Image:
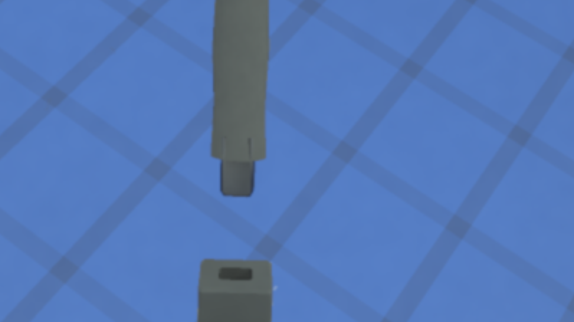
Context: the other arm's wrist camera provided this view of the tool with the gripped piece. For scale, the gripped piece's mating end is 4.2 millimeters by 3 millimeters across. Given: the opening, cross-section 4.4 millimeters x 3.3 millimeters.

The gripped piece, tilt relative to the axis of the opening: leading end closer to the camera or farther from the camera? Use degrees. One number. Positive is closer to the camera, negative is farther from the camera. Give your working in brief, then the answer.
Leading end at (237, 192)
20 mm back along its center line: (241, 37)
If it were straight, that would be at (241, 38)
The difference has a component of 1.7 px farther from the camera
At about 2.27 px/mm, that's 1.7 / 2.27 = 0.7 mm
Its back end leans asin(0.7 / 20) = 2° that way, so its leading end points closer to the camera
Answer: +2

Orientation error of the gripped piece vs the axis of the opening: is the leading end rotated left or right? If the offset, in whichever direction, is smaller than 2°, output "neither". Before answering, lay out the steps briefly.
Leading end at (237, 192)
20 mm back along its center line: (241, 37)
If it were straight, that would be at (241, 38)
The difference has a component of 0.9 px left
At about 8.41 px/mm, that's 0.9 / 8.41 = 0.1 mm
Its back end leans asin(0.1 / 20) = 0° that way
Answer: neither

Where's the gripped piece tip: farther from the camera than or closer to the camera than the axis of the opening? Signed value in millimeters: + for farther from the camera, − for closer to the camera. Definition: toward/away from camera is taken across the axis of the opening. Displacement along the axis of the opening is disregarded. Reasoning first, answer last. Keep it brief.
Leading end at (237, 192), opening at (235, 273)
Gap along the axis ≈ 13.0 mm
Pushed straight in, it lands at (234, 285)
Its miss has a component of 11.3 px closer to the camera
Scale that way ≈ 3.85 px/mm
Offset = 11.3 / 3.85 = 2.9 mm
Answer: -2.9

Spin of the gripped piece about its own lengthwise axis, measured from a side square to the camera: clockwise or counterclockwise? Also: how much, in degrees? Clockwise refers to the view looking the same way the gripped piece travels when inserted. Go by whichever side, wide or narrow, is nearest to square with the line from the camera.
Clockwise, 5°

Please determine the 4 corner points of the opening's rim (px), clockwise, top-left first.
(219, 267), (252, 268), (252, 280), (218, 279)

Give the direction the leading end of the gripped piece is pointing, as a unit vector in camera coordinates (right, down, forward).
[-0.03, 0.96, 0.27]

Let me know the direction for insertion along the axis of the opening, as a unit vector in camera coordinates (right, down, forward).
[-0.04, 0.95, 0.31]
